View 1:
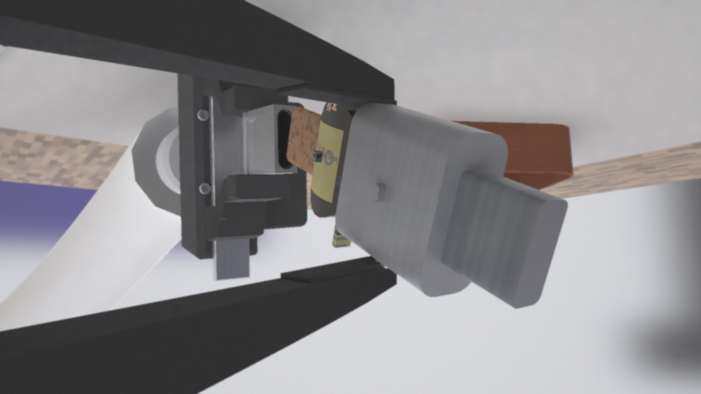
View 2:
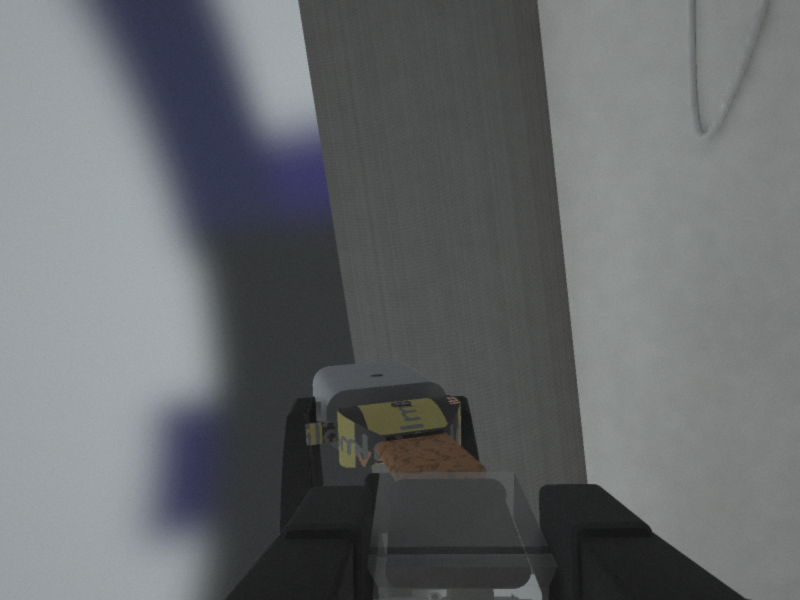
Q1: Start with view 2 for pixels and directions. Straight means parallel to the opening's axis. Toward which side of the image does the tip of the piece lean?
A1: Right
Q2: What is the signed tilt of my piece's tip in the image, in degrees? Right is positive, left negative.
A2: 18.1°
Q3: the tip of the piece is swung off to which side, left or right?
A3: right
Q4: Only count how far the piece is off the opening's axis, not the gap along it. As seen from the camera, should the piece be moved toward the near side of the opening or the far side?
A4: near
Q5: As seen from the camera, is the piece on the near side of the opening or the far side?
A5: far
